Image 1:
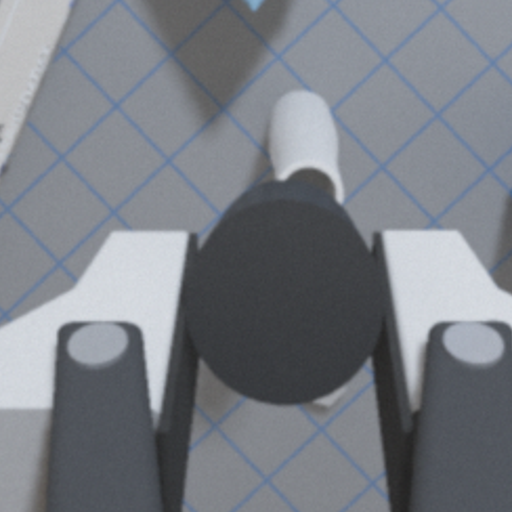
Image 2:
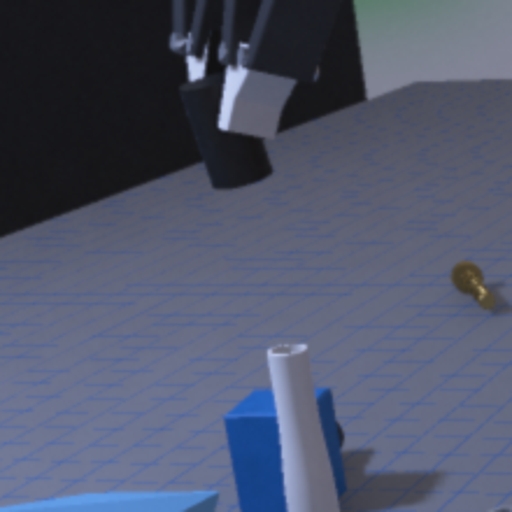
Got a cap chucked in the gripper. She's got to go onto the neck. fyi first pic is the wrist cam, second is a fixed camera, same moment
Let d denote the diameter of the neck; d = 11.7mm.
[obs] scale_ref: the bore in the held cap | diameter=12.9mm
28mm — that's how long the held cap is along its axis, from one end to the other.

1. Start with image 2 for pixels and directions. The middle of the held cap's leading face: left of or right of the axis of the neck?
left

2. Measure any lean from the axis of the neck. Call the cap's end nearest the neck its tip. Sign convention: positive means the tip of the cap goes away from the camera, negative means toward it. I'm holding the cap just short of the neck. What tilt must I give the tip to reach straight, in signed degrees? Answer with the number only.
-3

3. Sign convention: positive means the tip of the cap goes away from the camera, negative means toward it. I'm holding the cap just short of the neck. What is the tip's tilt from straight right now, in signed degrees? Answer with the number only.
3

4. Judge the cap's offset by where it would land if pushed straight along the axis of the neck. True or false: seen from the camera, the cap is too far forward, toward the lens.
True

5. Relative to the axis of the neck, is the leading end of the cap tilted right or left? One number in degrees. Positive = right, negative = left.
9

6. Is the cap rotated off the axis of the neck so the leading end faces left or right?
right
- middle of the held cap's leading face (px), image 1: (286, 254)
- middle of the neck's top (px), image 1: (308, 195)
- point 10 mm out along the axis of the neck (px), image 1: (310, 210)
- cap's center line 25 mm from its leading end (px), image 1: (284, 295)
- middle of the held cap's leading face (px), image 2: (243, 179)
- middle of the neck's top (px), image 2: (287, 349)
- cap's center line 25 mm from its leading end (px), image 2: (213, 89)
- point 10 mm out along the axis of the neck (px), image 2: (281, 315)
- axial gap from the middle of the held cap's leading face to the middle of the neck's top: 0.0503 m
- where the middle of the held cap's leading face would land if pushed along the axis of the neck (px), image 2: (272, 356)
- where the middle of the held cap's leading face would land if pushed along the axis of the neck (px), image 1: (285, 161)

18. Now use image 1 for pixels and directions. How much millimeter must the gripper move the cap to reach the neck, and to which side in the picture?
3.9 mm to the right

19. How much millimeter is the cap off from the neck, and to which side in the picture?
3.9 mm to the left
